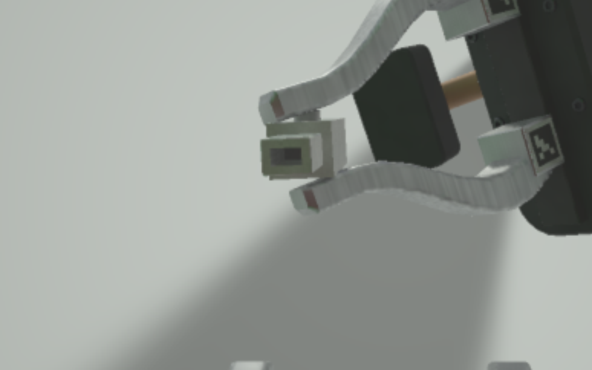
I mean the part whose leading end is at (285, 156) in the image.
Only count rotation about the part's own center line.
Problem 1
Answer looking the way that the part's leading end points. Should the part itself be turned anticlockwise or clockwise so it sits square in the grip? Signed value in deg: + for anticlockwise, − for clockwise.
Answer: -16
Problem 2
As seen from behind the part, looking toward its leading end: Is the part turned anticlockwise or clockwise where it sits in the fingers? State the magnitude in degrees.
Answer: Anticlockwise, 16°
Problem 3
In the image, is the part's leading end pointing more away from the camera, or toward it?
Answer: Toward
